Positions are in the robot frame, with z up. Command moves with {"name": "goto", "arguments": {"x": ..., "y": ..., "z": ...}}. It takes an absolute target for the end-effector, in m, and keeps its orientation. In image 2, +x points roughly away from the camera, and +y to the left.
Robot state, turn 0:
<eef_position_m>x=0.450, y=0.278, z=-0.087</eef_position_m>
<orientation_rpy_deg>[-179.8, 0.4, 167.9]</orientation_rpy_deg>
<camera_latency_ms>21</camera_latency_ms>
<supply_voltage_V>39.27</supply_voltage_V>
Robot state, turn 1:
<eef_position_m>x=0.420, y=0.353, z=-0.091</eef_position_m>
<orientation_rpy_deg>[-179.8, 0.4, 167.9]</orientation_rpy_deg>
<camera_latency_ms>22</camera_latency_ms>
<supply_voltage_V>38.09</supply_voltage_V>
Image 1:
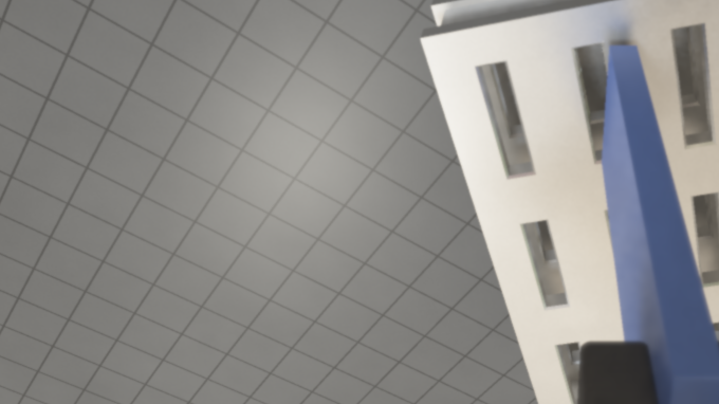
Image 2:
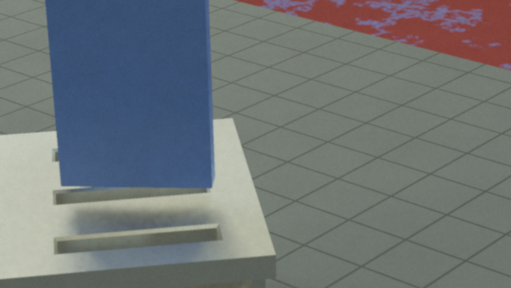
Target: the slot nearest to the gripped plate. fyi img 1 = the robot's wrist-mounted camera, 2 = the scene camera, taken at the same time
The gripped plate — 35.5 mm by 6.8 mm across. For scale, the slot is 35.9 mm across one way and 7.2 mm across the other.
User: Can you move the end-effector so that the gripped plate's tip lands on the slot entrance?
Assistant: {"name": "goto", "arguments": {"x": 0.425, "y": 0.355, "z": -0.096}}
